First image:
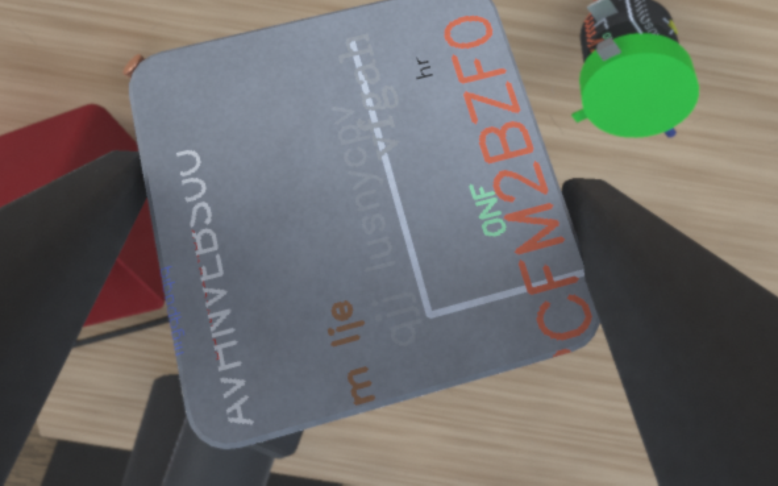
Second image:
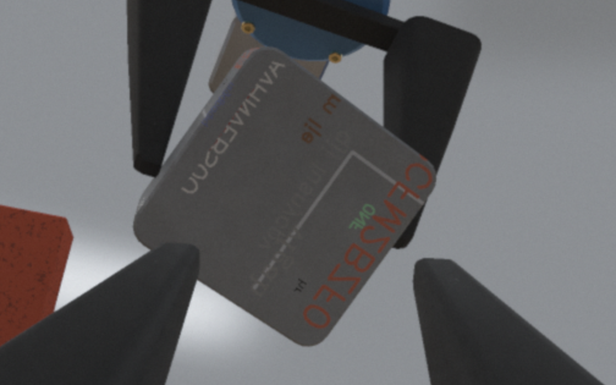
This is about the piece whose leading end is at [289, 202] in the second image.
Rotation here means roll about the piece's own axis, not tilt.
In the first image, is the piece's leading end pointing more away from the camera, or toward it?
away
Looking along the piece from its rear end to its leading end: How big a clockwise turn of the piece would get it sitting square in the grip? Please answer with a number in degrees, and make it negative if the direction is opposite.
18
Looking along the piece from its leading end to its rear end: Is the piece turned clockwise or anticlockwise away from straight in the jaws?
clockwise
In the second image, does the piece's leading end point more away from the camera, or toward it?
toward
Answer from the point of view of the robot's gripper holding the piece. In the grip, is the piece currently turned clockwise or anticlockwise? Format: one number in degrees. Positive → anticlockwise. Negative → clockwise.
18
